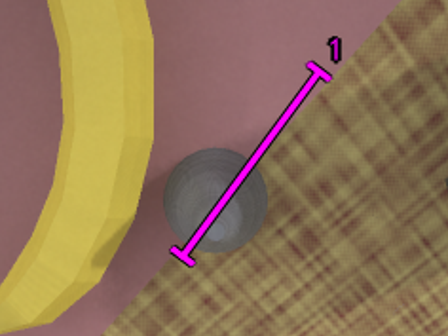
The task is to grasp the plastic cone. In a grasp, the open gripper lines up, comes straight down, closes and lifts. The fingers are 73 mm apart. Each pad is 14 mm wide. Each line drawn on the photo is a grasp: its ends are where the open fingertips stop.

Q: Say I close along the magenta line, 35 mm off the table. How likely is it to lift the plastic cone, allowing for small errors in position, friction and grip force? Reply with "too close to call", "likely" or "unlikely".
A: likely
